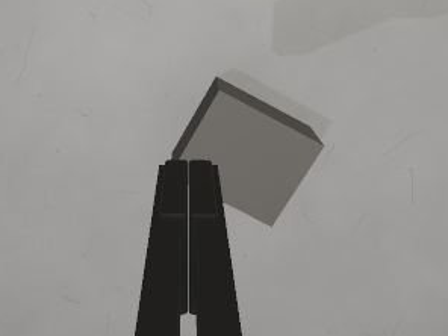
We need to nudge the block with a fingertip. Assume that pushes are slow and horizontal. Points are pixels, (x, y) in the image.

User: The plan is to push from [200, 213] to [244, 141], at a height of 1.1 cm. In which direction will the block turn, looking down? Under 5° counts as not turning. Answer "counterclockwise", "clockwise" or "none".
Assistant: none
